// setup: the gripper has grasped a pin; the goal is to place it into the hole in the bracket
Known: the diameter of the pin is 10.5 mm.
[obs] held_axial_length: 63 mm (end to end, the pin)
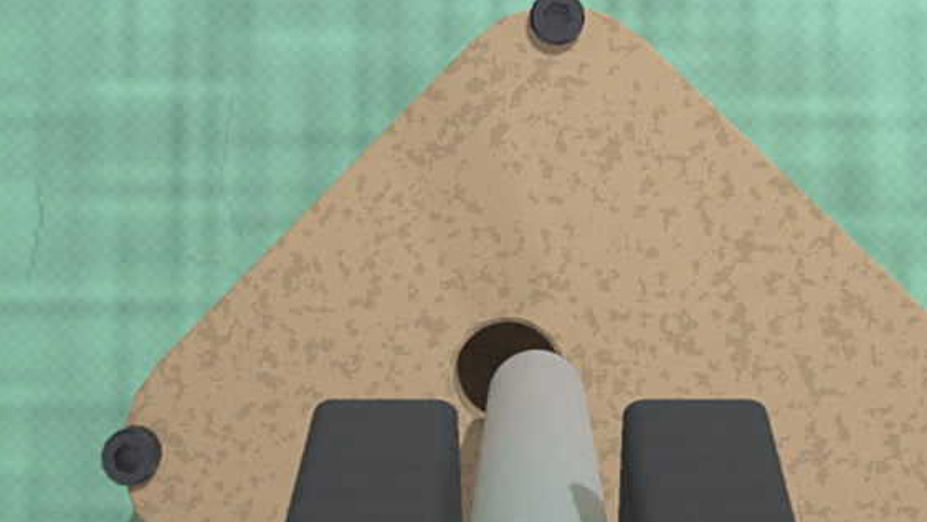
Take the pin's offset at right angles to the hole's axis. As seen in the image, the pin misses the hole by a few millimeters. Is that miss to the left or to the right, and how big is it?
To the right, 3.5 mm
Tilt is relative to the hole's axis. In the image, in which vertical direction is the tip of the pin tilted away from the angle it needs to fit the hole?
Up
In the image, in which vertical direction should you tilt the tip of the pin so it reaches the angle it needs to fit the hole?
Down
